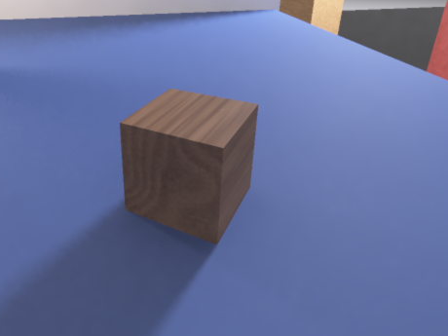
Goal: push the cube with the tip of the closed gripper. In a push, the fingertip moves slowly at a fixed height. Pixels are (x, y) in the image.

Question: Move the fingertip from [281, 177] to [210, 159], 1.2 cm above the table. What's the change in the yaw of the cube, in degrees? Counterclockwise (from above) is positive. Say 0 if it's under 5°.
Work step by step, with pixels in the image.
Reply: In the image, it goes mostly left.
The center of mass is at [191, 157]. Projected to the push's height, it's at [190, 181].
The push's line passes above the center of mass.
Pushing left, above the center of mass, turns it counterclockwise.
Answer: 44
